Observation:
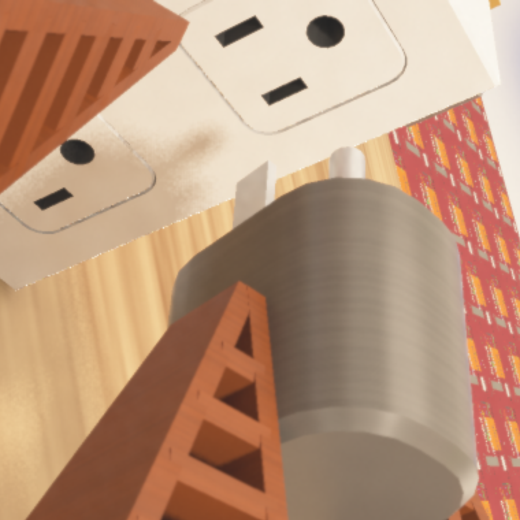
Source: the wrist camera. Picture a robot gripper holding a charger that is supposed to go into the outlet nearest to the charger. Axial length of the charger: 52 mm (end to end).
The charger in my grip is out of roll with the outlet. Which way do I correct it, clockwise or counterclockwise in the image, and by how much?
Clockwise, by 13.1°.
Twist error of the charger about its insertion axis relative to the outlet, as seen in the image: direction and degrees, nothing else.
counterclockwise 13.1°
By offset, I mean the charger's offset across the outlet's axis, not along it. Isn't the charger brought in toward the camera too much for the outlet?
No
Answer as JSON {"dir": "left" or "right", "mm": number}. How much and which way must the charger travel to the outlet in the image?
{"dir": "left", "mm": 3.9}
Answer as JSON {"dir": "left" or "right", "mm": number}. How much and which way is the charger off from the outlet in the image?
{"dir": "right", "mm": 3.9}
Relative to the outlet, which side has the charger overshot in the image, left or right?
Right
